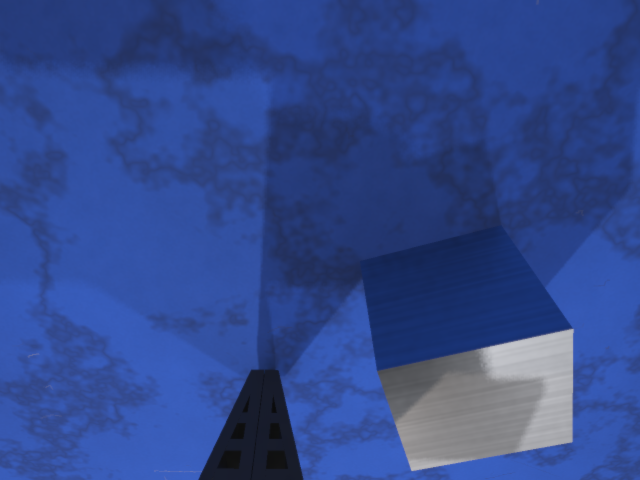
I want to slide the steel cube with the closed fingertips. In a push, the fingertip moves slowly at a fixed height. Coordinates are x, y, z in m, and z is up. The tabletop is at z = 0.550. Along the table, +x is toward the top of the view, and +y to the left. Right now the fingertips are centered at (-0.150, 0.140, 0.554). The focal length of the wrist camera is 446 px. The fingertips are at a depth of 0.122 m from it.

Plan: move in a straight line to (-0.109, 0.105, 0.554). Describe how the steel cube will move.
It slides, and turns clockwise by about 30° (seen from above).
